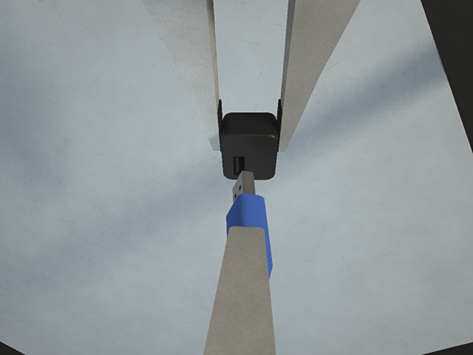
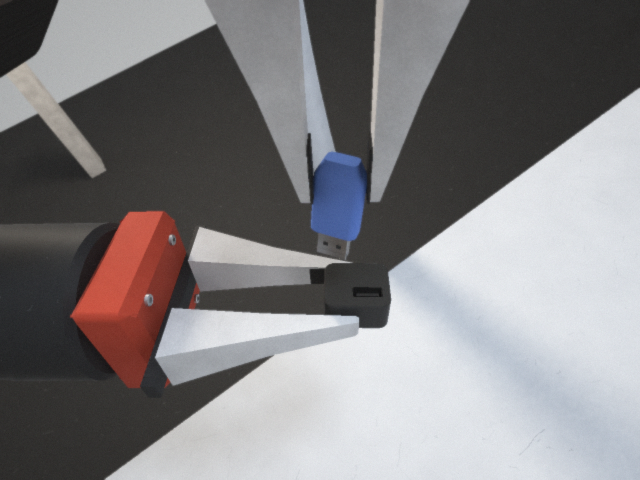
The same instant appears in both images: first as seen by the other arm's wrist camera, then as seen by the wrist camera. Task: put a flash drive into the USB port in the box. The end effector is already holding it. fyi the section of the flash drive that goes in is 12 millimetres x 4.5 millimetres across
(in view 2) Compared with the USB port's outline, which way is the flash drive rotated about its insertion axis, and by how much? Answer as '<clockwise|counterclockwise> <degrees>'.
clockwise 19
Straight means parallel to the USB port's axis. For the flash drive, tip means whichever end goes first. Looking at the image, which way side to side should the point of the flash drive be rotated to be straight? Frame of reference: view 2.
Right
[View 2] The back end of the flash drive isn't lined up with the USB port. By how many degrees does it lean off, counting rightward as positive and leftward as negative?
+4°
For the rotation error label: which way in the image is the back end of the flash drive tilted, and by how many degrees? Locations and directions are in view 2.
Right, 4°
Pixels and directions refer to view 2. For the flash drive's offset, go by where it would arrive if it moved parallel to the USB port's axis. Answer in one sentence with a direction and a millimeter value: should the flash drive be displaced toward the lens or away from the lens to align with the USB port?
It should be displaced 1 mm toward the lens.
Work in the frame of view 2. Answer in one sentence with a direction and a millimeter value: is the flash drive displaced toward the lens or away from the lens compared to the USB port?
It is displaced 1 mm away from the lens.
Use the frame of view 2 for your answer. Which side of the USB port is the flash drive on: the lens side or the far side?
the far side
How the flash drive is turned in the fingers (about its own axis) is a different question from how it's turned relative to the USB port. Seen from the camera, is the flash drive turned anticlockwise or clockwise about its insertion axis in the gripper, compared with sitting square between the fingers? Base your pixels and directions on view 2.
Clockwise
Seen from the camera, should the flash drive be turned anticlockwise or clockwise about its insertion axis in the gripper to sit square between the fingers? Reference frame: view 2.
Anticlockwise
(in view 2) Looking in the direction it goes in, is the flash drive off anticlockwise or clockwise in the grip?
clockwise
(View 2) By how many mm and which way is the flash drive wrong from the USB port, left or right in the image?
15 mm left
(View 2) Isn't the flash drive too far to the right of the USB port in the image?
No
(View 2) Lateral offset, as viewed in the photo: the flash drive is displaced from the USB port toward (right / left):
Left
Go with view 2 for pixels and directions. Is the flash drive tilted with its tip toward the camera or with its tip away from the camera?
It's tilted 5° with its tip toward the camera.
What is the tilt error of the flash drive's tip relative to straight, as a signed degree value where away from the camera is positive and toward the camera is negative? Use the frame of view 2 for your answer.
-5°
